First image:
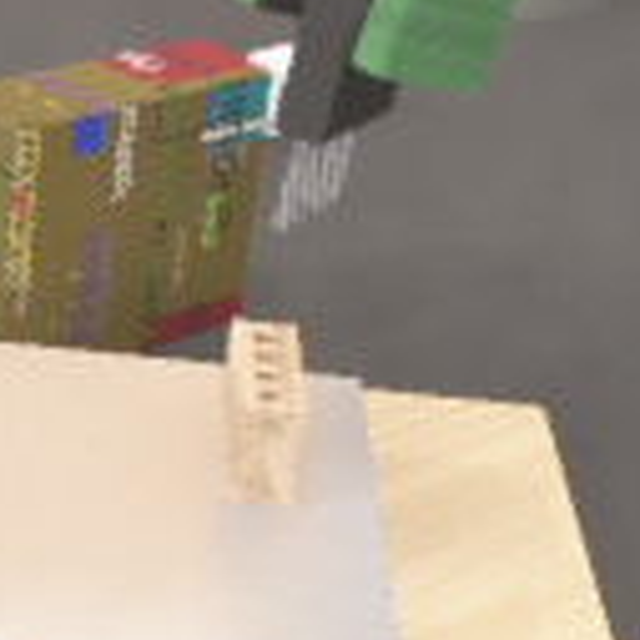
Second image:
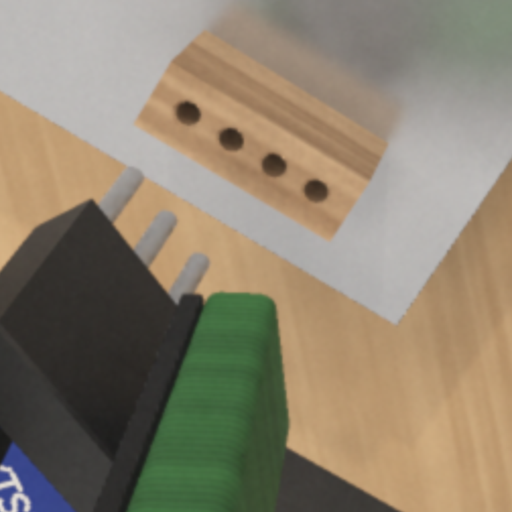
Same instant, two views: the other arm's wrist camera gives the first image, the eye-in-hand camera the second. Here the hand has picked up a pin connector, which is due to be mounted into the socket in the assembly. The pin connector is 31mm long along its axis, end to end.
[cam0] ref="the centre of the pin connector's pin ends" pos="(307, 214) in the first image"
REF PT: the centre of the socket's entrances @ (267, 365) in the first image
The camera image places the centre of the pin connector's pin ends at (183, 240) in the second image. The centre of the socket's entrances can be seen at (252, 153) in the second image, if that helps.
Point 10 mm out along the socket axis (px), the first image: (278, 290)
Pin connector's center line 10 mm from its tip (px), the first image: (329, 134)
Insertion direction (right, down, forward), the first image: [-0.12, 0.86, 0.50]
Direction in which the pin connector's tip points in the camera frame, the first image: [-0.23, 0.86, 0.46]
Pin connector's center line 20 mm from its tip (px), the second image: (108, 360)
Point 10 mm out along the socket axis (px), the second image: (226, 187)
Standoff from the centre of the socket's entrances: 20.3 mm
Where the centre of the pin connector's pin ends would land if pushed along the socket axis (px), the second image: (238, 166)
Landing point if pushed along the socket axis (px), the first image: (283, 368)
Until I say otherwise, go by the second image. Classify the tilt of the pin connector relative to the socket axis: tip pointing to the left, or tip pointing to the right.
Right
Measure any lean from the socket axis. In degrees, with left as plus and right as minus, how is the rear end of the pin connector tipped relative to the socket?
+2°
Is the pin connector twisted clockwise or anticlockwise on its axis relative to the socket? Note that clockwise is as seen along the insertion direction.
Clockwise
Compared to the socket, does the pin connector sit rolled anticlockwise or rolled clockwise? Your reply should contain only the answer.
Clockwise
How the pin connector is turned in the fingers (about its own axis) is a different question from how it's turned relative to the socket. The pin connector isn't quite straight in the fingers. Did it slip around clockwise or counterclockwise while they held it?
It slipped around counterclockwise, 31 degrees.
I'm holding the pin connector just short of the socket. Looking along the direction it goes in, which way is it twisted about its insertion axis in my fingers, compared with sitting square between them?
Counterclockwise
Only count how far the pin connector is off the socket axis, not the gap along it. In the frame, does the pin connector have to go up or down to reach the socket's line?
It has to go up in the frame.
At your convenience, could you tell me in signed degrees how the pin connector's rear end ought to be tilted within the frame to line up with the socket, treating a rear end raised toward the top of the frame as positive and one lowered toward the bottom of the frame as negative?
+7°
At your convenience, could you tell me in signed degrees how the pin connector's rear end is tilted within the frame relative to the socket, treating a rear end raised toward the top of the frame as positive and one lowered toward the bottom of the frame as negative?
-7°
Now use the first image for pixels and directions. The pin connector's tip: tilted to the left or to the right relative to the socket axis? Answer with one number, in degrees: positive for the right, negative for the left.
-7
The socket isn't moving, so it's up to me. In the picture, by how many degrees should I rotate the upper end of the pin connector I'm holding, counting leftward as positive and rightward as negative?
7°
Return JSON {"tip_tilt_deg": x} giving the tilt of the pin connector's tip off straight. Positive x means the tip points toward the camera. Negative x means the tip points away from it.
{"tip_tilt_deg": 3}
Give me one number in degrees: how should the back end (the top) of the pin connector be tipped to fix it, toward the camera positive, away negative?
+3°
